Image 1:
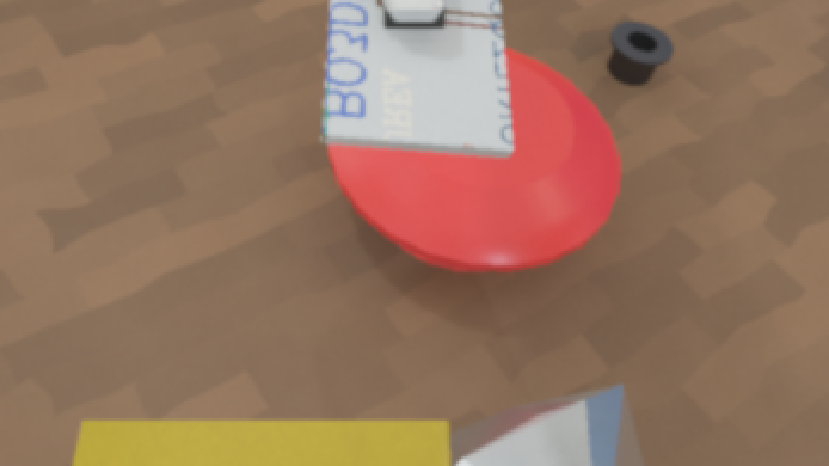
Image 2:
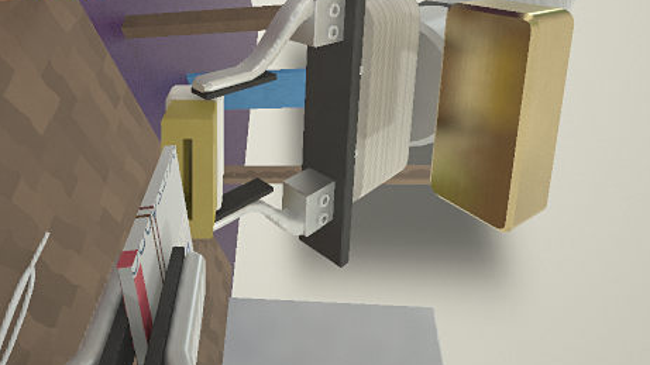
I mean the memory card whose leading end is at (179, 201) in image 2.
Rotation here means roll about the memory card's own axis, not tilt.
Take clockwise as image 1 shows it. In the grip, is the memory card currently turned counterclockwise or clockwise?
Clockwise
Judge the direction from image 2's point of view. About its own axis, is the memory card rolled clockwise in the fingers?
No
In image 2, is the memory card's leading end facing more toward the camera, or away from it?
Away
